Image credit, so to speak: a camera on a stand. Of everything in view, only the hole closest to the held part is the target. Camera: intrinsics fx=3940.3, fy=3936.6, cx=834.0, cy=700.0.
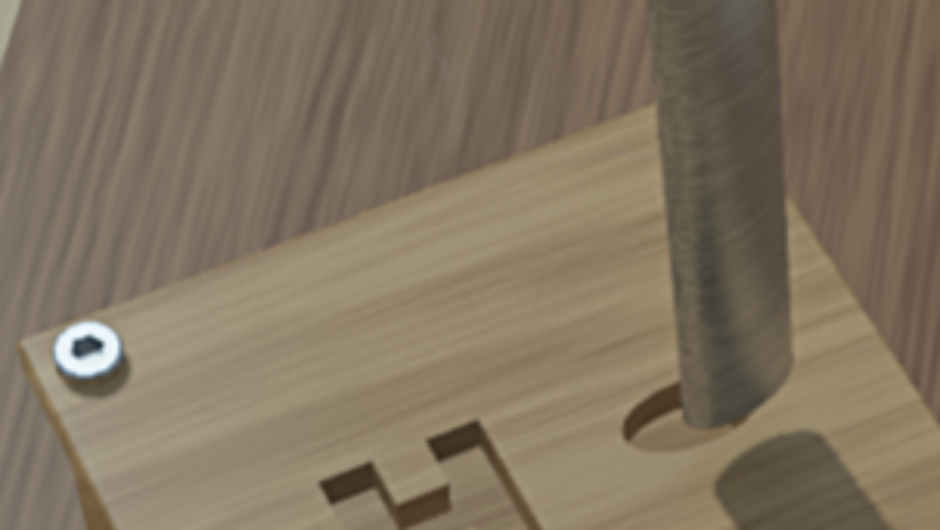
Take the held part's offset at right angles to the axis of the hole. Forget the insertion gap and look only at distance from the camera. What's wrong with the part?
Too close to the camera.
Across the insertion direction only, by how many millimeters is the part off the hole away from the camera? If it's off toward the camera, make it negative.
-1.8 mm
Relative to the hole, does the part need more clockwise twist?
Yes.
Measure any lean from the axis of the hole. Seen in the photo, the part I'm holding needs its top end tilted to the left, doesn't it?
No
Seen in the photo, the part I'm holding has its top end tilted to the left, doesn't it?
Yes
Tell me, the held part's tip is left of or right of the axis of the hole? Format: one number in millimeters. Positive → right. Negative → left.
4.4
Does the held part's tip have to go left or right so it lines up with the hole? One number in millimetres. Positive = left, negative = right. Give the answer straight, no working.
4.4
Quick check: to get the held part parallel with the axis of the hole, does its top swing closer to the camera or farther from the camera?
farther
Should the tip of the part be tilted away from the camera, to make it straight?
No
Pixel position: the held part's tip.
(738, 388)
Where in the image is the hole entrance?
(692, 412)
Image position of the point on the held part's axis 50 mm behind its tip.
(715, 47)
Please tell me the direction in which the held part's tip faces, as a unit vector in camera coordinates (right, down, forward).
[0.02, 0.50, 0.86]
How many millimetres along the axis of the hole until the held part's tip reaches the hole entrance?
6.5 mm
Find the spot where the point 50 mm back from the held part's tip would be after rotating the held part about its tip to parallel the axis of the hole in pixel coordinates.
(746, 34)
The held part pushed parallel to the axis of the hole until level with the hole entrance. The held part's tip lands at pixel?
(737, 428)
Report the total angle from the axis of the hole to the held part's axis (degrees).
3 degrees
